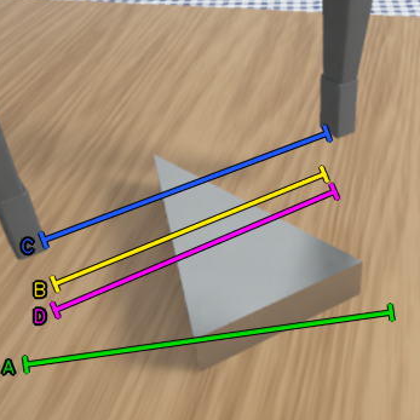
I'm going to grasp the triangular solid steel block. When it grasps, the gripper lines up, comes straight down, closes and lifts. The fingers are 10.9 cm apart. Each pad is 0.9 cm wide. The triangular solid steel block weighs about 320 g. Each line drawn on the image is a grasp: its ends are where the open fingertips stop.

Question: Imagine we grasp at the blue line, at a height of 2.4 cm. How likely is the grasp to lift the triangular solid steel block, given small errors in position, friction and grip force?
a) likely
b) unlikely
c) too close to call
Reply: b
